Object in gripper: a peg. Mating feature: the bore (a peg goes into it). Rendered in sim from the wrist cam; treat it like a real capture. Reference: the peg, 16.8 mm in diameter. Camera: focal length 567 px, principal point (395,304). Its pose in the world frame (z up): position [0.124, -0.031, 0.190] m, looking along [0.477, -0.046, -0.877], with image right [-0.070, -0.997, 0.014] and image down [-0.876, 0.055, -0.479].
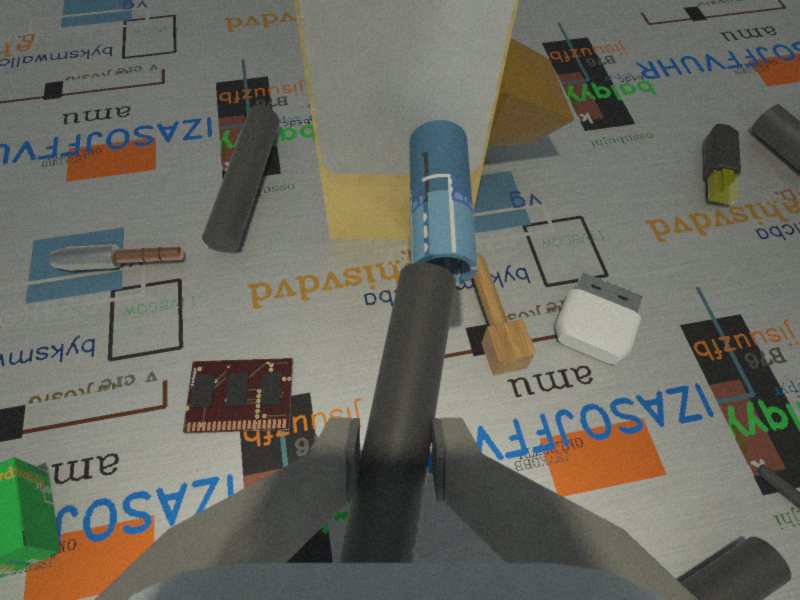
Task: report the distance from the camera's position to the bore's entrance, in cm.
18.8 cm
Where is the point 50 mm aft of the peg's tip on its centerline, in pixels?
(397,445)
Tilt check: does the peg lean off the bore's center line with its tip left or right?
right
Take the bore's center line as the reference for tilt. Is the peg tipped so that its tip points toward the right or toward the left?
Its tip points toward the right.
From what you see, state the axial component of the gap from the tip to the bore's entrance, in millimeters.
12.8 mm
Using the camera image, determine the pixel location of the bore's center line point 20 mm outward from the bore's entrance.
(447,325)
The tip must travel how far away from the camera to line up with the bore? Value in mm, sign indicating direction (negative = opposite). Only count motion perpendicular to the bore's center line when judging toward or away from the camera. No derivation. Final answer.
+17.0
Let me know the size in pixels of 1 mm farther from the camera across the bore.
1.6
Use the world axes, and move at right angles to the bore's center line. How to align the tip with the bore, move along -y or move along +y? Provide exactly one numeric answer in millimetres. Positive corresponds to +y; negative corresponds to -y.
-6.9
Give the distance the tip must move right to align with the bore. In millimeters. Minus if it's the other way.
+5.3
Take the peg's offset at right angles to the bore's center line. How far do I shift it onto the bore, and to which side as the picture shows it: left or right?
5.3 mm to the right
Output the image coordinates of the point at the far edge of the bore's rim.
(444,284)
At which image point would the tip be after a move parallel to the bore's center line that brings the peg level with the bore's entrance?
(426,242)
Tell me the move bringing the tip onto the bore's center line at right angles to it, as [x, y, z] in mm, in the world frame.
[-0.5, -6.9, -16.3]
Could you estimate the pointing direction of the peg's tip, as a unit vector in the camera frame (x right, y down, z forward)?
[0.18, -0.87, 0.46]
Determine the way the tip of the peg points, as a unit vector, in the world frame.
[0.97, -0.25, 0.01]
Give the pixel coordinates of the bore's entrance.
(444,271)
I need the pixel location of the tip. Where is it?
(427,278)
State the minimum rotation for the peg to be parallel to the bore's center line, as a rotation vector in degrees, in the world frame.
[0, 1, 10]
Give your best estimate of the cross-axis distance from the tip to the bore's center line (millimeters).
17.8 mm
